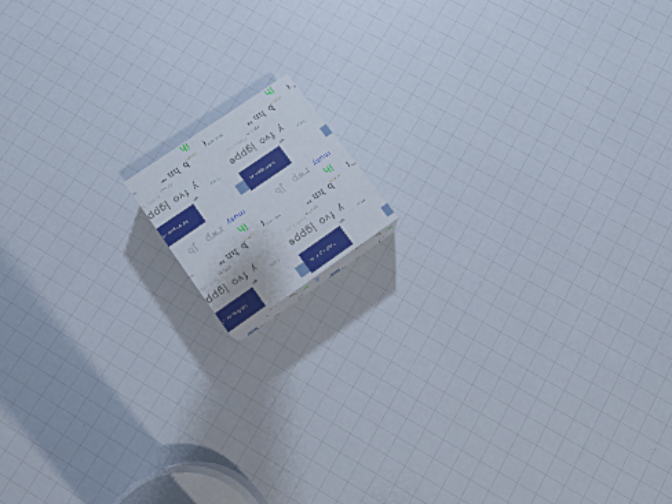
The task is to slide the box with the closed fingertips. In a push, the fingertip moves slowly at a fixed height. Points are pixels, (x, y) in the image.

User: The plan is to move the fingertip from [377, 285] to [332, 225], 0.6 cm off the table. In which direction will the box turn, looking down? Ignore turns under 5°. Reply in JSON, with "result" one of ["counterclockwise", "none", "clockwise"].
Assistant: {"result": "counterclockwise"}
